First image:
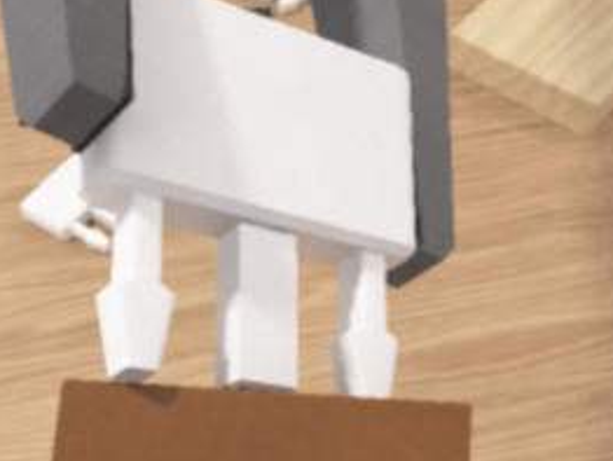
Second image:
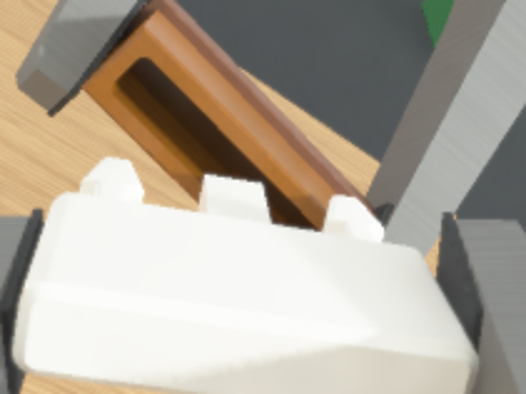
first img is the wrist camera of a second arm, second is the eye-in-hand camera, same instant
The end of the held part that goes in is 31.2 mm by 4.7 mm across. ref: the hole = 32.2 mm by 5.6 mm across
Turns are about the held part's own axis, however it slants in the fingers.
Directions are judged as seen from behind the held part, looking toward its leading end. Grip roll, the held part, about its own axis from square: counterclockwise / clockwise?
clockwise
